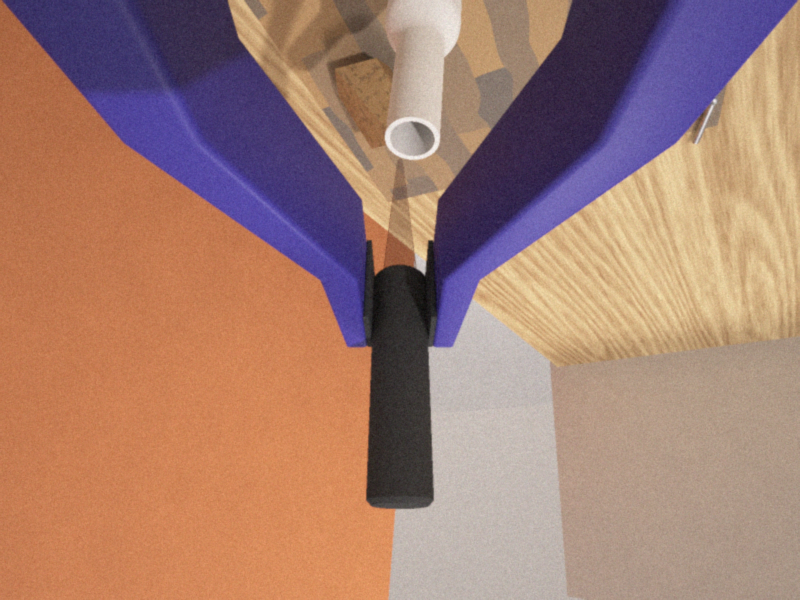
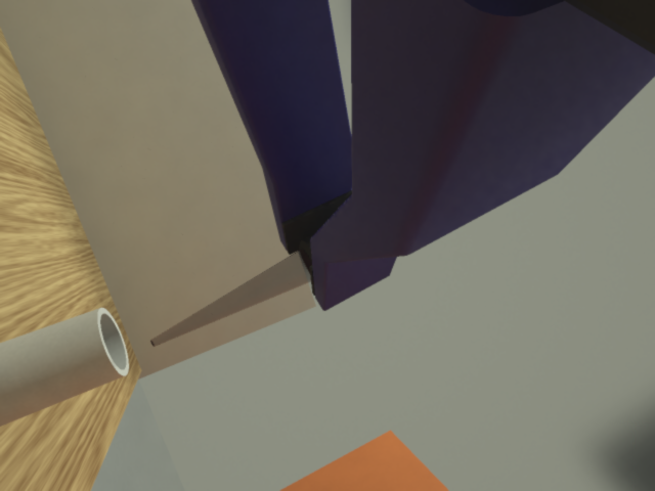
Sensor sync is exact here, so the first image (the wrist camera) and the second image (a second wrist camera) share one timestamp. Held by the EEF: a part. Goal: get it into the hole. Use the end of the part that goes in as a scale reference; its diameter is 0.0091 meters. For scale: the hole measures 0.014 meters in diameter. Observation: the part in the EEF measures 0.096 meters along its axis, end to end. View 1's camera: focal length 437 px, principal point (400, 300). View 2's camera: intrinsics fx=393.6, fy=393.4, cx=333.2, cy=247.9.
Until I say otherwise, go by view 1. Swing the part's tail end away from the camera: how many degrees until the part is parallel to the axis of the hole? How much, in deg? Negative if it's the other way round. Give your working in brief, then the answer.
If it were straight, the part would be seen about 46° from end-on
It's seen about 41° from end-on
Its tail end leans 46 - 41 = 5° closer to the camera, so its tip points farther from the camera
Answer: +5
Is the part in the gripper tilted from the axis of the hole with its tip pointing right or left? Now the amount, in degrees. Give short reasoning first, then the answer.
Tip at (400, 161)
50 mm back along its center line: (400, 302)
If it were straight, that would be at (384, 309)
The difference has a component of 14.9 px right
At about 4.0 px/mm, that's 14.9 / 4.0 = 3.7 mm
Its tail end leans asin(3.7 / 50) = 4° that way, so its tip points left
Answer: 4 degrees left
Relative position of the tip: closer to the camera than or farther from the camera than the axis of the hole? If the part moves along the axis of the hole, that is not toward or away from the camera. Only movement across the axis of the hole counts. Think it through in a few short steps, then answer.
View 1: tip at (400, 161), hole at (412, 139)
View 2: tip at (152, 343), hole at (113, 341)
Let g be the gap along the axis, d the offset away from view 1's camera, and s the offset to the right in view 1
s ≈ -3.1 mm
In view 1 it looks 6.5 mm out along the axis: 0.69 g + 0.72 d + 0.01 s = 6.5
In view 2 it looks 7.3 mm out along the axis: 0.97 g + 0.21 d + 0.13 s = 7.3
Solving: g = 7.5 mm, d = 1.8 mm
Answer: farther
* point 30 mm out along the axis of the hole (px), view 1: (405, 218)
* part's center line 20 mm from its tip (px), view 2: (230, 303)
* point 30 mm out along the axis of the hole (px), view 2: (238, 294)
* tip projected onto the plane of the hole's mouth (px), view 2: (119, 356)
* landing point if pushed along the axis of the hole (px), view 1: (401, 143)
